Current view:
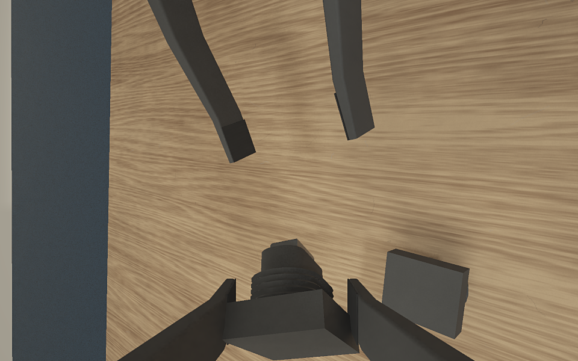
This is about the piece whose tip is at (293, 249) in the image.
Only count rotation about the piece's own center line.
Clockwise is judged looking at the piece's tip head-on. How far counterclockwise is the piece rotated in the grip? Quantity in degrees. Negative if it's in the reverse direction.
-23
